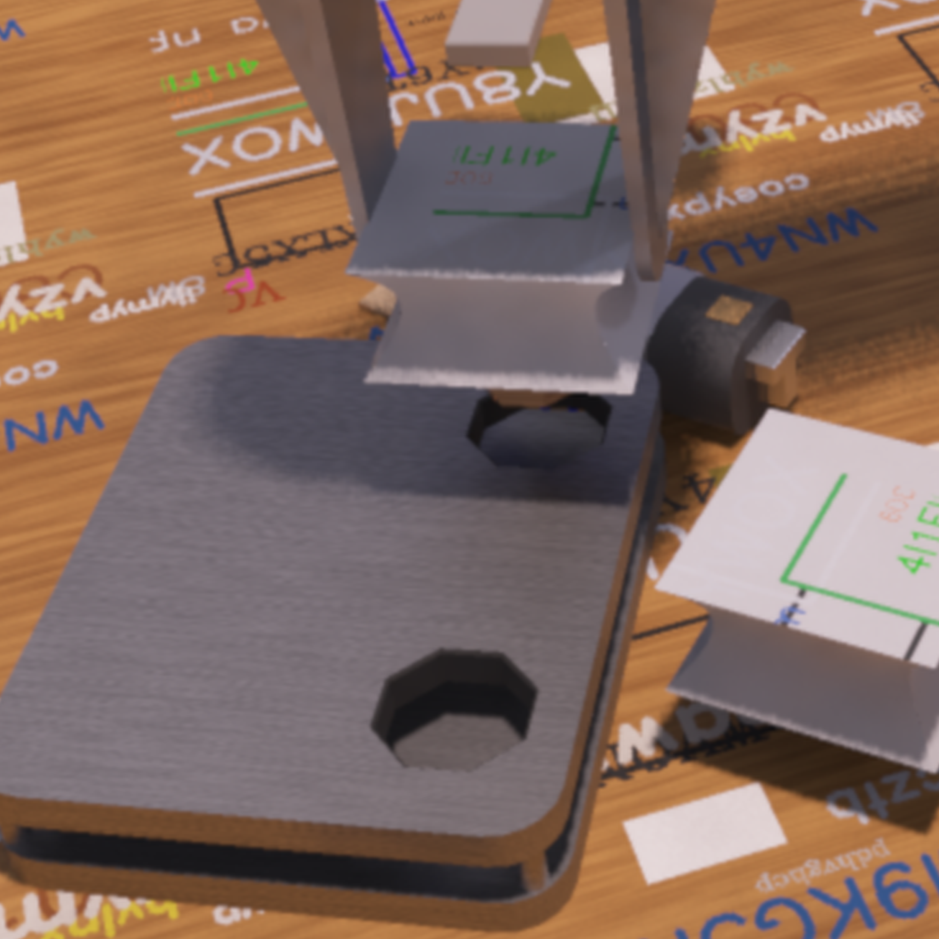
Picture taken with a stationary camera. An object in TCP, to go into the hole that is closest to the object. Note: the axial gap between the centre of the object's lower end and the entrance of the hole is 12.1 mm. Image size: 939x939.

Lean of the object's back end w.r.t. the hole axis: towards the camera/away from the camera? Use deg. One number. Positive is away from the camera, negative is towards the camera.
0
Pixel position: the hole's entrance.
(539, 421)
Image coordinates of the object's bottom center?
(532, 372)
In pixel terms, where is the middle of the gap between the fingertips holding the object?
(520, 263)
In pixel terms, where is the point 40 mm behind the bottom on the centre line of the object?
(510, 201)
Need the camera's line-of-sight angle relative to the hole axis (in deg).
50°
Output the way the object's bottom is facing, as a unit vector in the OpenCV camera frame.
[0.10, 0.81, 0.57]
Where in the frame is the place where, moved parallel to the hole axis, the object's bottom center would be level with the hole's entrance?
(539, 421)
